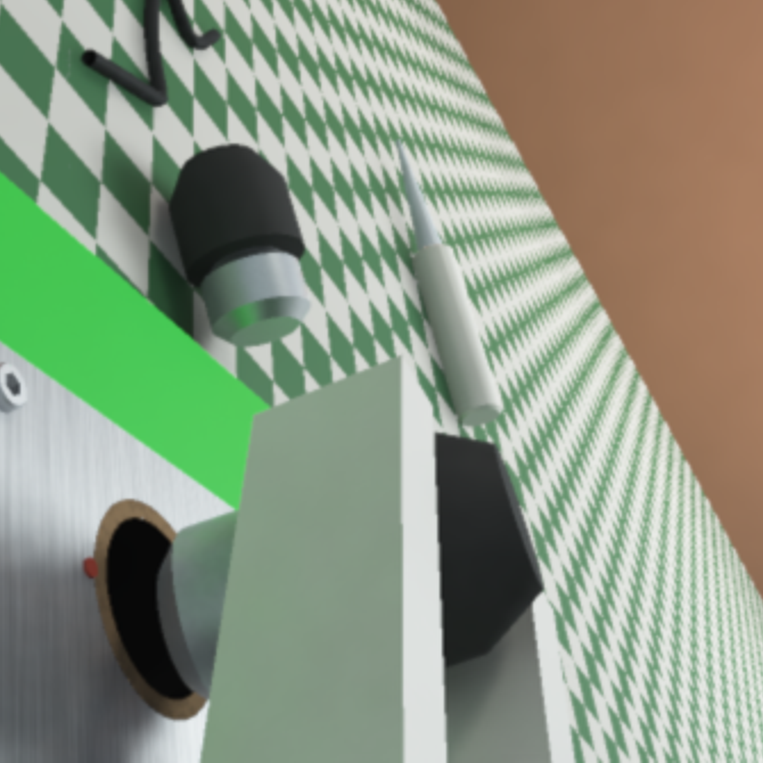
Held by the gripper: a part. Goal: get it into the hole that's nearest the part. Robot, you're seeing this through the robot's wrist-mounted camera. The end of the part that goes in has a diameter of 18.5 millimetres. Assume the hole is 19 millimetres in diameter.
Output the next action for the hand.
Swing the part's rear end 2° toward the top of the picture and 9° to the near side, pivoting on its tip. Move the part 3 mm toward the top of the picture and 3 mm to the far side. Then slide it straight in.
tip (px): (184, 626)
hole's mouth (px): (157, 606)
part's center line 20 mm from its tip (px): (373, 564)
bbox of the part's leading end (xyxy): [157, 562, 209, 692]
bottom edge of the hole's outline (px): (186, 698)
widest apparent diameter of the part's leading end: 134 px
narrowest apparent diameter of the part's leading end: 41 px
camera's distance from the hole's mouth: 14.3 cm
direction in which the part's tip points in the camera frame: [-0.94, 0.33, 0.07]
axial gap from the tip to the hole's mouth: 4 mm
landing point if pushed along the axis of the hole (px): (151, 639)
